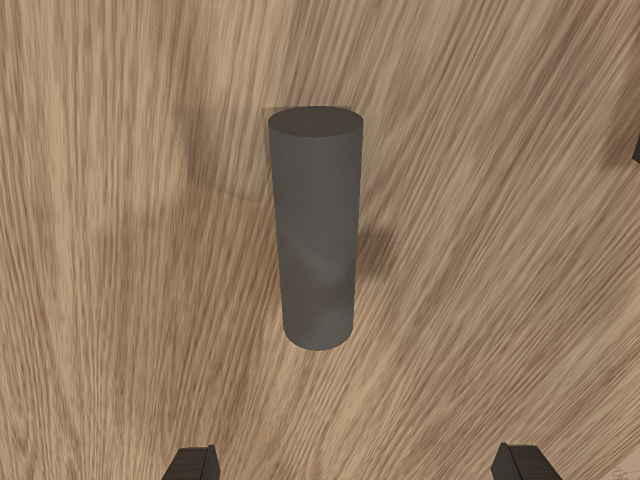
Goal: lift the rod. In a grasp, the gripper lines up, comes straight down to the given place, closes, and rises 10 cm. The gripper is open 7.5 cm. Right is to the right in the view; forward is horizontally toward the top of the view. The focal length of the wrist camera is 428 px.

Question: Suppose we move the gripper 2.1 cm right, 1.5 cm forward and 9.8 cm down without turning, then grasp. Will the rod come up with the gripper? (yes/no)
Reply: no

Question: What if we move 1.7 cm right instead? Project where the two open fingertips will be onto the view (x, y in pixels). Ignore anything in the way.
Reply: (279, 457) and (555, 454)

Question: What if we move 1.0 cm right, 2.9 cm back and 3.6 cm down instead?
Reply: (272, 406) and (470, 404)
